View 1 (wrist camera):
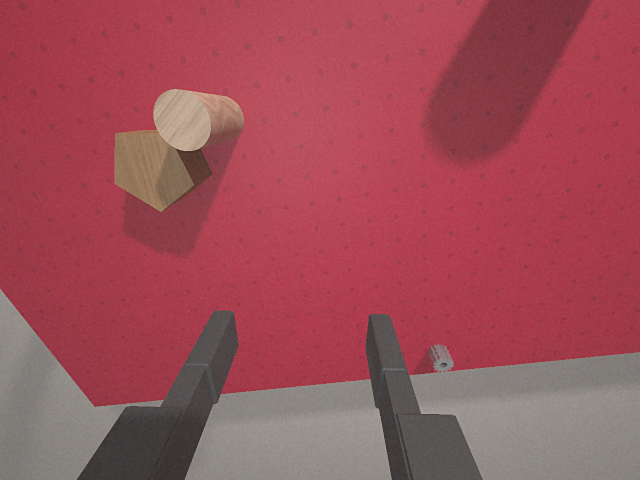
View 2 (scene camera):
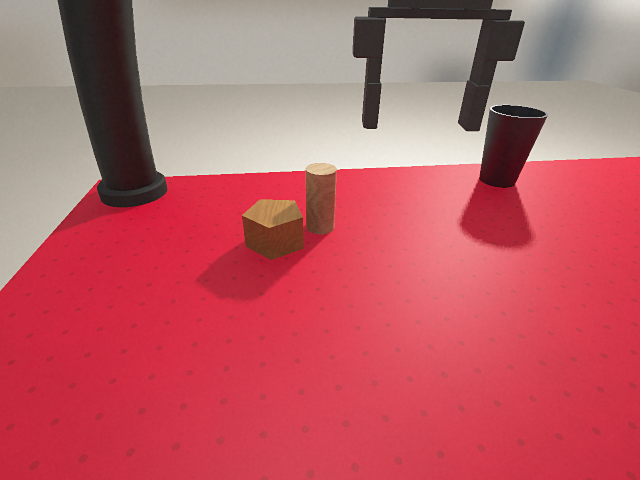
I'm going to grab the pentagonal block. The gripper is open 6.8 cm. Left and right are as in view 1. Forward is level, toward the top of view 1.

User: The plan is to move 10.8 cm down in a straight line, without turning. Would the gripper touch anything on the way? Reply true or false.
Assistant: false
